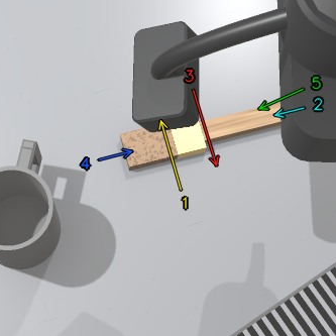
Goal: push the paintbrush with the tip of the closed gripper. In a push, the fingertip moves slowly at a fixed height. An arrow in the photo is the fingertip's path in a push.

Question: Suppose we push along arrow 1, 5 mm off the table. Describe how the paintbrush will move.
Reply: It slides, and turns clockwise by about 30° (seen from above).
